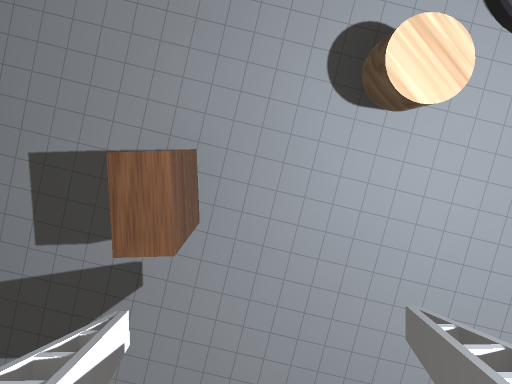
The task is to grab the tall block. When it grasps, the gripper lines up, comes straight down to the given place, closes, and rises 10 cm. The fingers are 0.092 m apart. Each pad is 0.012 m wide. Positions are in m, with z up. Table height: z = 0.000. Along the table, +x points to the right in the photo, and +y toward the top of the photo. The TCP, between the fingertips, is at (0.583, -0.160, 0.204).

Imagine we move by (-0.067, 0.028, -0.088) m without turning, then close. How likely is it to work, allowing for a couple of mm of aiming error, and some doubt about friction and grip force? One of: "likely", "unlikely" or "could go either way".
unlikely

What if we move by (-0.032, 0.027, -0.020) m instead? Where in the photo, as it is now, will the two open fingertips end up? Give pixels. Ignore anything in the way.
(55, 235) and (304, 230)

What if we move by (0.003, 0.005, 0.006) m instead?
(132, 319) and (420, 314)

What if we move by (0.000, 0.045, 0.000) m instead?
(125, 192) and (409, 187)

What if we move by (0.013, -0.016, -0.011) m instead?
(175, 359) and (431, 354)

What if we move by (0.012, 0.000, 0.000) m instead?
(164, 327) and (441, 322)

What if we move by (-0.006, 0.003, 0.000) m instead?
(111, 319) and (388, 314)
